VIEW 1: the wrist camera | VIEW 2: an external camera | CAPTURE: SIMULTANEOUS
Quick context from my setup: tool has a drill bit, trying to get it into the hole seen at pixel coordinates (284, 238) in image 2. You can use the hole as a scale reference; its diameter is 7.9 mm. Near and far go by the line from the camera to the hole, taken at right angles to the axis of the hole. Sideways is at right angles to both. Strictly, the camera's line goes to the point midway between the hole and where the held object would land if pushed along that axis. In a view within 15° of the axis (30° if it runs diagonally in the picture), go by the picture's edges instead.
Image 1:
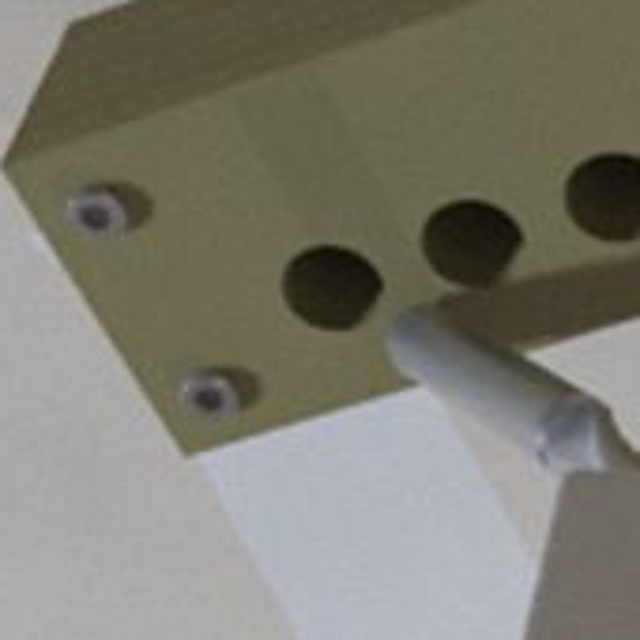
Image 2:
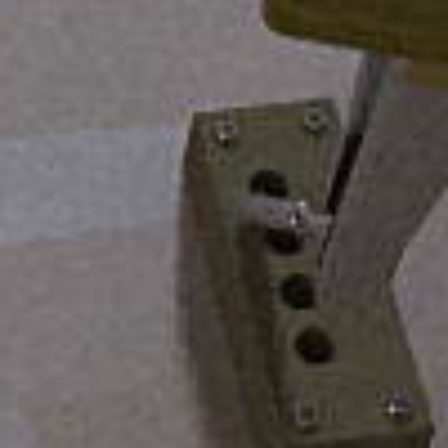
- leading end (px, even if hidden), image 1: (420, 339)
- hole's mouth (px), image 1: (473, 244)
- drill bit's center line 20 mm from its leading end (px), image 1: (521, 402)
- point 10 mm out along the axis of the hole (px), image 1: (458, 319)
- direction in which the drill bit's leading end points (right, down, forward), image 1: [-0.45, -0.26, 0.85]
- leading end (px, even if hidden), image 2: (248, 208)
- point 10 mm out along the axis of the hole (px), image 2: (291, 214)
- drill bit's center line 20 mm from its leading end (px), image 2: (286, 215)
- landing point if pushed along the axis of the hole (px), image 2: (247, 211)
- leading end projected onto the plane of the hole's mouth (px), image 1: (423, 328)

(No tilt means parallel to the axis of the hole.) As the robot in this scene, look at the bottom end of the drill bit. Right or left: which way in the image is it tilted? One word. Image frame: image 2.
left

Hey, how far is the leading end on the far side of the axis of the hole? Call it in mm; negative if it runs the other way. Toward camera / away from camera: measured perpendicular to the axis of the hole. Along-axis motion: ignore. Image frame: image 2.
3.3

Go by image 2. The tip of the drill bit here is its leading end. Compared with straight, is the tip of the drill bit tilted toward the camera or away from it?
The tip is tilted 28° away from the camera.

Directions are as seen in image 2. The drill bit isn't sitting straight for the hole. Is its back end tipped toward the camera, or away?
Toward

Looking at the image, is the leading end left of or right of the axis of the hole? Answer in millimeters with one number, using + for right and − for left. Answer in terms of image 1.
-2.4

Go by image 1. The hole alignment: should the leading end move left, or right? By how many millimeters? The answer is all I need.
2.4 mm right
